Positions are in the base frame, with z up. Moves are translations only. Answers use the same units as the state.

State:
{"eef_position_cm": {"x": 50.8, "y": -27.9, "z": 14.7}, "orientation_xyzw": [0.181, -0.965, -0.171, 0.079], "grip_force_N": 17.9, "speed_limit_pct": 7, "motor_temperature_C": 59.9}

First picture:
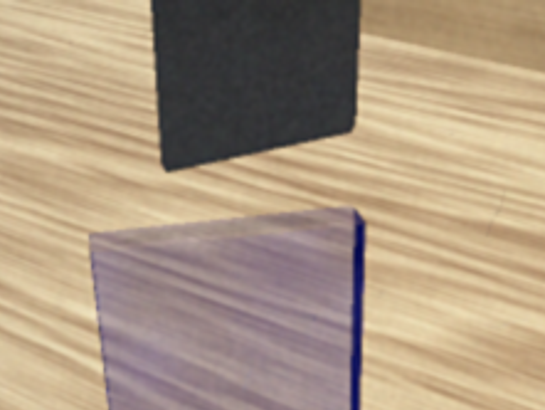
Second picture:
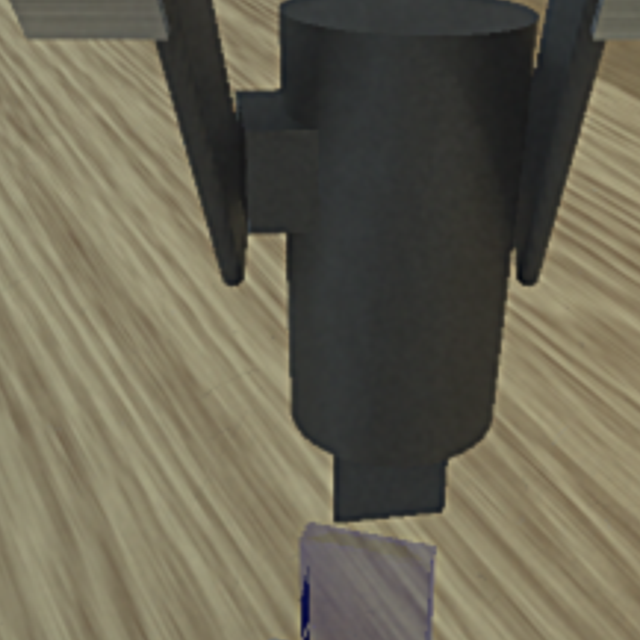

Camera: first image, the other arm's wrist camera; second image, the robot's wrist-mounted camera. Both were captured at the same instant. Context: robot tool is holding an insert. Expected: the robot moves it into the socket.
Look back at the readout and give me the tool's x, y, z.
{"x": 50.8, "y": -27.9, "z": 14.7}
